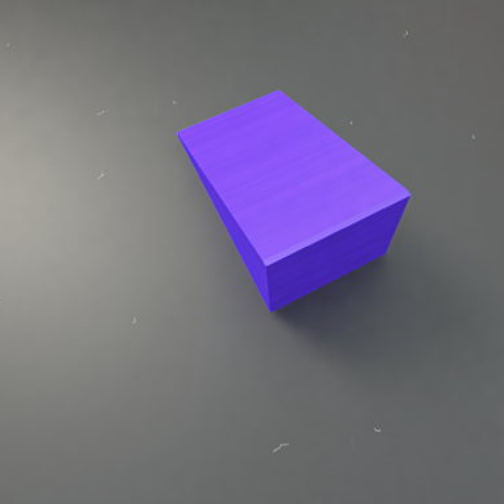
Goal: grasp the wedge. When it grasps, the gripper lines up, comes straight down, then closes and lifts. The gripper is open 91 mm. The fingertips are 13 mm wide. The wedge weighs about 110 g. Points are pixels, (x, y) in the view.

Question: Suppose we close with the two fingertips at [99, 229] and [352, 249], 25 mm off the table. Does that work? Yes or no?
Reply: No
